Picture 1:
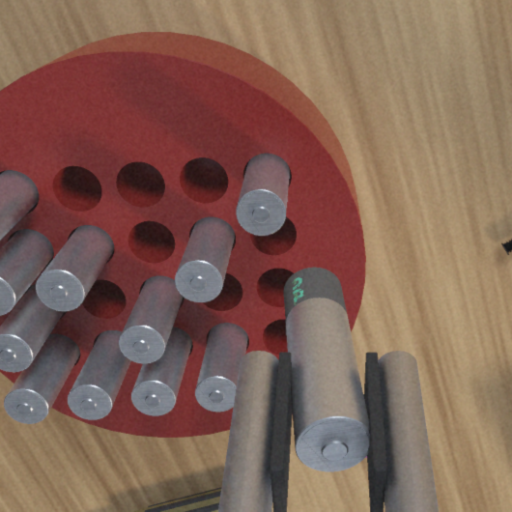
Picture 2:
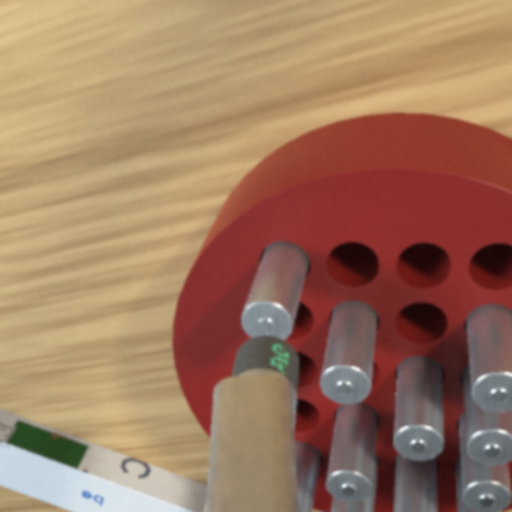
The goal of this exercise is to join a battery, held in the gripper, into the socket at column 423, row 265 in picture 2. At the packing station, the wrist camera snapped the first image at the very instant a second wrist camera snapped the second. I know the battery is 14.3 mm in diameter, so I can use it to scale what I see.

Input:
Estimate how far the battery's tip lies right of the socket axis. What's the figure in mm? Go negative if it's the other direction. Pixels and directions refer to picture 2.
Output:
-35.8
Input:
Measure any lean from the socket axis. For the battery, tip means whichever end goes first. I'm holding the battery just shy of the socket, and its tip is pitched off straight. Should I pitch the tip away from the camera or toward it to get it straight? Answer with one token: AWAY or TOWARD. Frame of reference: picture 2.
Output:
TOWARD
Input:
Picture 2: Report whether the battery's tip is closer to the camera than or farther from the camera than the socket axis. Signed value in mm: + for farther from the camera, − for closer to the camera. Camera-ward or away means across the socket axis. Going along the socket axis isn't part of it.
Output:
-9.4
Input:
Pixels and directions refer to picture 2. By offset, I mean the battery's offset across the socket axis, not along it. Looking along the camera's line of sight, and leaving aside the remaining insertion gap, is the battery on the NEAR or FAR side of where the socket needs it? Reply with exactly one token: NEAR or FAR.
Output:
NEAR
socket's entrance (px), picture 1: (279, 287)
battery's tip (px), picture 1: (312, 290)
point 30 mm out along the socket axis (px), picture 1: (275, 333)
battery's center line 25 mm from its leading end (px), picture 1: (321, 357)
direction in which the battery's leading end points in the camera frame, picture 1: [-0.10, -0.52, 0.85]
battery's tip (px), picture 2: (267, 361)
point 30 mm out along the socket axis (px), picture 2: (422, 324)
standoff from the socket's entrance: 66.0 mm
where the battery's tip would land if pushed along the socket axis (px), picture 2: (306, 223)
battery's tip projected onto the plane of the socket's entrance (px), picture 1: (311, 195)
